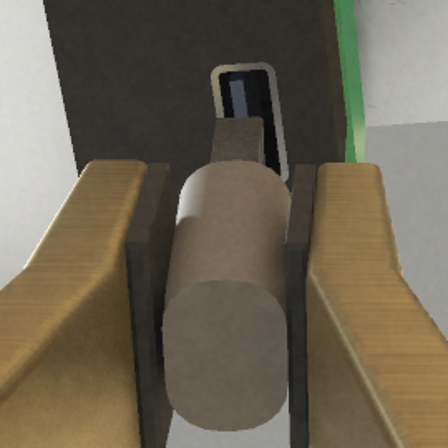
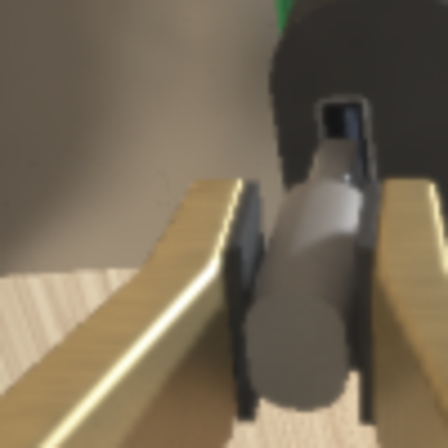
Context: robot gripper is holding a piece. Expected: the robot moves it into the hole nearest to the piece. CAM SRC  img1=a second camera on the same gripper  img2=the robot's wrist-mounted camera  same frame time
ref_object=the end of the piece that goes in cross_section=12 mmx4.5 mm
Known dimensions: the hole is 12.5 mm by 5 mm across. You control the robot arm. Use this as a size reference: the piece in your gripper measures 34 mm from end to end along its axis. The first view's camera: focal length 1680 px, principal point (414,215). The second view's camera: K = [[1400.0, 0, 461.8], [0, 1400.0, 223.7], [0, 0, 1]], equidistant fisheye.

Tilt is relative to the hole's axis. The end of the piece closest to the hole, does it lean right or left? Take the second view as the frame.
It leans right.
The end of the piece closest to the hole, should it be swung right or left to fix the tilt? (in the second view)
It should be swung left.
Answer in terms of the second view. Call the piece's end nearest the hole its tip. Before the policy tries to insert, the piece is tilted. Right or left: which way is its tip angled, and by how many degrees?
Right, 2 degrees
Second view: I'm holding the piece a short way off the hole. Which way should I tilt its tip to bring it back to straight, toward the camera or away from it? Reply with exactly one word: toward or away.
away
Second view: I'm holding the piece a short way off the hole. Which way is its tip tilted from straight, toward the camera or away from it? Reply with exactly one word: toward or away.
toward
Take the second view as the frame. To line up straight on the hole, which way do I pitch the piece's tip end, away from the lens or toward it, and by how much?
Away from the lens, 4°
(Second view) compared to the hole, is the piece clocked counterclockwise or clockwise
clockwise
